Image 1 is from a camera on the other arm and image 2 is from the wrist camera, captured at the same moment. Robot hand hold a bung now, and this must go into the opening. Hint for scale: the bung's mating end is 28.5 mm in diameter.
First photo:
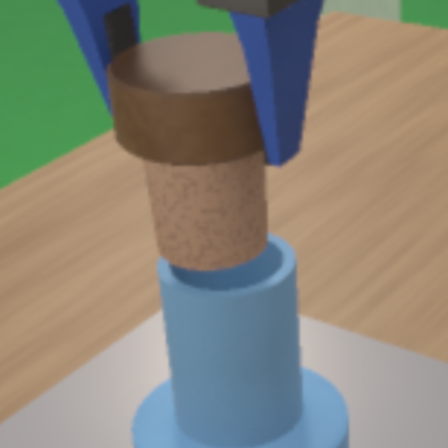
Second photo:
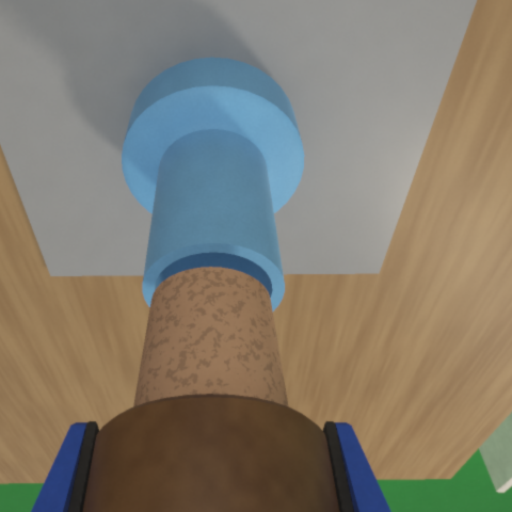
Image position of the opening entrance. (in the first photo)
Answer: (226, 261)

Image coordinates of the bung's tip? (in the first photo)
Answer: (212, 242)

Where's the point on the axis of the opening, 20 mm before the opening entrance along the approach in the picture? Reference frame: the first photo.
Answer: (220, 188)

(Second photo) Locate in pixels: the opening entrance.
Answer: (213, 291)

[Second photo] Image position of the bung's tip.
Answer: (211, 305)

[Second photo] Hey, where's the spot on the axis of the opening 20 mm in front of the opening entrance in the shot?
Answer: (213, 368)

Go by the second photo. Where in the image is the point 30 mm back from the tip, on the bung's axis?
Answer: (211, 448)

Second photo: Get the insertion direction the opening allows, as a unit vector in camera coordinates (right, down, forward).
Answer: [0.00, -0.66, 0.75]

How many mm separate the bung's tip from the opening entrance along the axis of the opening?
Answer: 7.8 mm

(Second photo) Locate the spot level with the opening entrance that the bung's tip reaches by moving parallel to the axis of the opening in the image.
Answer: (211, 278)

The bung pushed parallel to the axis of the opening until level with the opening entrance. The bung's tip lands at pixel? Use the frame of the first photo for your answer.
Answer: (215, 270)

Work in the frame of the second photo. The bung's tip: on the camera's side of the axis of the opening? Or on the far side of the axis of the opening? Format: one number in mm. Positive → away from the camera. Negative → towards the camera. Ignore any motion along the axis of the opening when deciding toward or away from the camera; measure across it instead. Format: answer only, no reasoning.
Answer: -5.3

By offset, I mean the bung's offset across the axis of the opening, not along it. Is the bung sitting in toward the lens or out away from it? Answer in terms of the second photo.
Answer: in

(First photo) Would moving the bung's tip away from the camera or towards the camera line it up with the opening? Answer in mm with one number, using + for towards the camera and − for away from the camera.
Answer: -4.4

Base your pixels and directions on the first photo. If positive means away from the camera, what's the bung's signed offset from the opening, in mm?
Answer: -4.4 mm

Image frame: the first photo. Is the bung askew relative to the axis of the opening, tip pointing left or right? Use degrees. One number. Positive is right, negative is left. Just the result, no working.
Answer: 0
